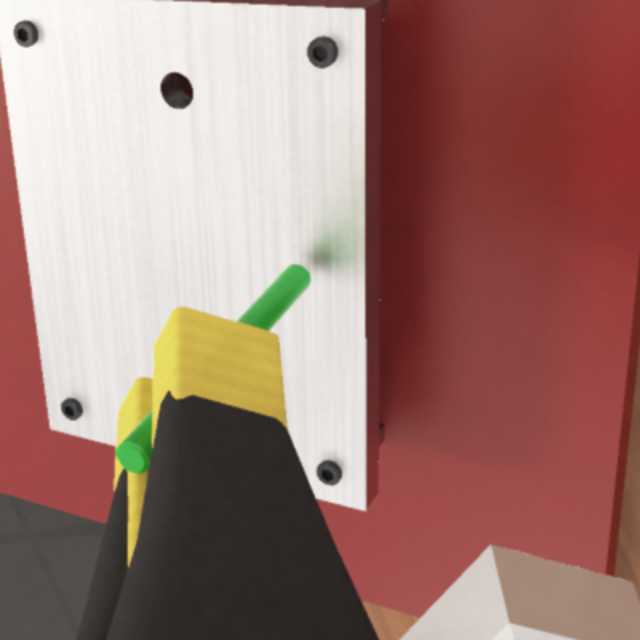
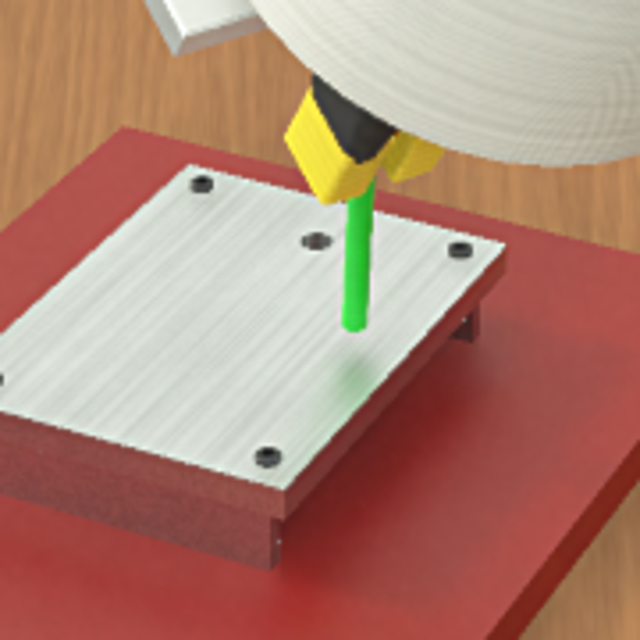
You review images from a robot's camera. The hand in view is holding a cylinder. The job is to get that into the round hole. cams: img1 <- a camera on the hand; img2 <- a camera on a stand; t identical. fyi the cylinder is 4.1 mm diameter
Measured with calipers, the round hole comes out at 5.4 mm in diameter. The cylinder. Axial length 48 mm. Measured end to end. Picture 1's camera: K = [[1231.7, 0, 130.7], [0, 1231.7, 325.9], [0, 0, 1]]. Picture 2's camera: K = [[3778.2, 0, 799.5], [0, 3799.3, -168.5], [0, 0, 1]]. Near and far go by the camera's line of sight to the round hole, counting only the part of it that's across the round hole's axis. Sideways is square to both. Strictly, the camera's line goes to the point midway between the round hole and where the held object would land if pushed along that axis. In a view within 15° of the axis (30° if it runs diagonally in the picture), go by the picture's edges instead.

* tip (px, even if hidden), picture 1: (298, 276)
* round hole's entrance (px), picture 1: (176, 90)
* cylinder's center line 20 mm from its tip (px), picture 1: (238, 341)
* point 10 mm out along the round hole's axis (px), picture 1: (138, 111)
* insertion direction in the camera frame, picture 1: [0.53, -0.42, 0.74]
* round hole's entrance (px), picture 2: (316, 241)
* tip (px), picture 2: (354, 327)
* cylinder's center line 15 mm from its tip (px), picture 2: (358, 243)
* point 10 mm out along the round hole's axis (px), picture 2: (316, 186)
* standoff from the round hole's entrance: 3 mm
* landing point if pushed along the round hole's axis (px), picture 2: (354, 343)
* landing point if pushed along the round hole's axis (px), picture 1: (307, 268)
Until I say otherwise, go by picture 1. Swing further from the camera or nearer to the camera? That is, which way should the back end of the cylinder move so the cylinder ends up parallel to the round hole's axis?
further
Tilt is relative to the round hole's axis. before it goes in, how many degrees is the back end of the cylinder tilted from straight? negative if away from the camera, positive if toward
+2.0°
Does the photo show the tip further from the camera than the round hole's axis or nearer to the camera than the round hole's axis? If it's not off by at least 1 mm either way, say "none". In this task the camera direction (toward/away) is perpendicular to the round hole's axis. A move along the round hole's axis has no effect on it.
none
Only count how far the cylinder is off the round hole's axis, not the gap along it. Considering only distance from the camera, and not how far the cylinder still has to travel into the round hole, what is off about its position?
It is too close to the camera
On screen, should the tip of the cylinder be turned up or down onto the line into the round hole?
down
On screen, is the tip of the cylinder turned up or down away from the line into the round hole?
up
